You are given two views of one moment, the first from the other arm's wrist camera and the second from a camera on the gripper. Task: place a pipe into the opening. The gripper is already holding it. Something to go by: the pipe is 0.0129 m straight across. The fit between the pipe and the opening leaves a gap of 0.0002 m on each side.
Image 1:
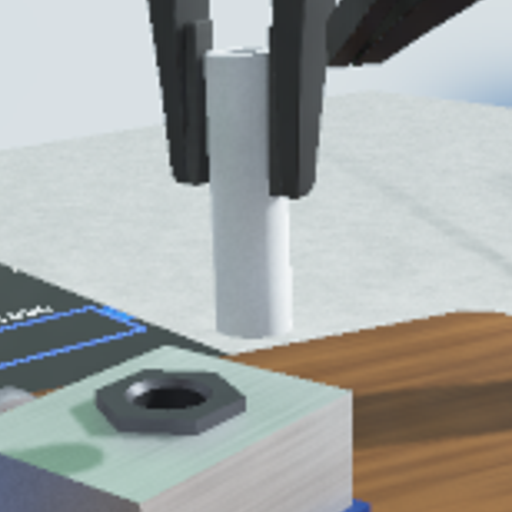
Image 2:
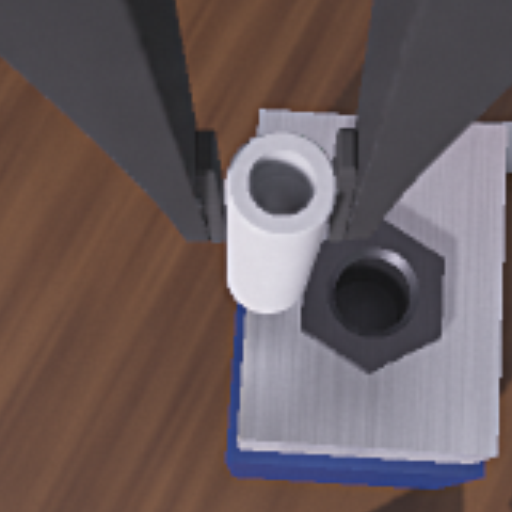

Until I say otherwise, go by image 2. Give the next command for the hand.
Move the pipe 18 mm right. Then push it straight in.
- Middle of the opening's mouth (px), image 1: (168, 393)
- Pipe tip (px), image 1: (253, 327)
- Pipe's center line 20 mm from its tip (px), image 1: (249, 213)
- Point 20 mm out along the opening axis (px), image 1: (164, 288)
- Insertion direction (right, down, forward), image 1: [0.05, 0.97, 0.23]
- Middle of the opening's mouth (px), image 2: (373, 292)
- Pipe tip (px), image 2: (267, 273)
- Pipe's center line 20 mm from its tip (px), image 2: (272, 242)
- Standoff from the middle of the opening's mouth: 16 mm
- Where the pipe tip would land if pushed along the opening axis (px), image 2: (266, 294)
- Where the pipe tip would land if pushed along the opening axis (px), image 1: (255, 413)
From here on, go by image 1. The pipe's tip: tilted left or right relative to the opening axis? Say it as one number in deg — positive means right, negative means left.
1
